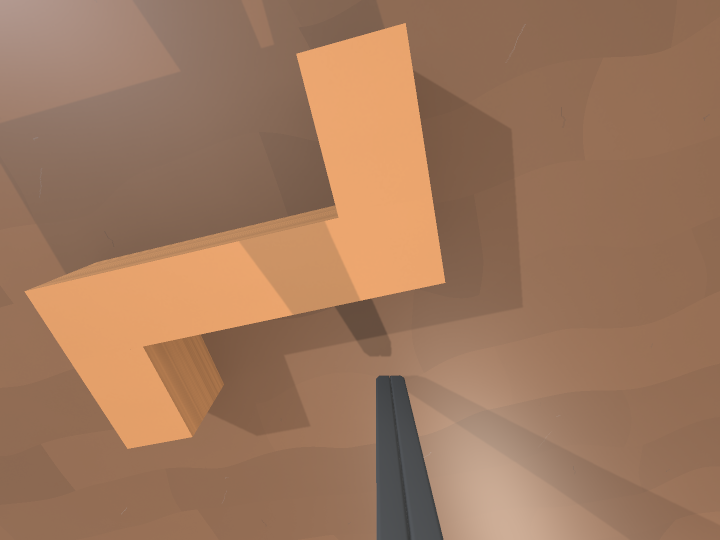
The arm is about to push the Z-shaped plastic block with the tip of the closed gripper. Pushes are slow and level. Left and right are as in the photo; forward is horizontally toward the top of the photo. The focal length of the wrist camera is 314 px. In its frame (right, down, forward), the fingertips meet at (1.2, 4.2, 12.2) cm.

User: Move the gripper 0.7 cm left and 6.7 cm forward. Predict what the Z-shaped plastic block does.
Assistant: It slides, and turns counterclockwise by about 20° (seen from above).

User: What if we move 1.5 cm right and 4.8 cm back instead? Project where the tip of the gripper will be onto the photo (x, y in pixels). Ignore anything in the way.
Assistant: (420, 467)

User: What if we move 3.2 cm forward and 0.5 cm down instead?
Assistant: (391, 297)

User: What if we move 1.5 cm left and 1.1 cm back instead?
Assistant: (351, 400)

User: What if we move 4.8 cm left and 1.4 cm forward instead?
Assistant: (263, 347)
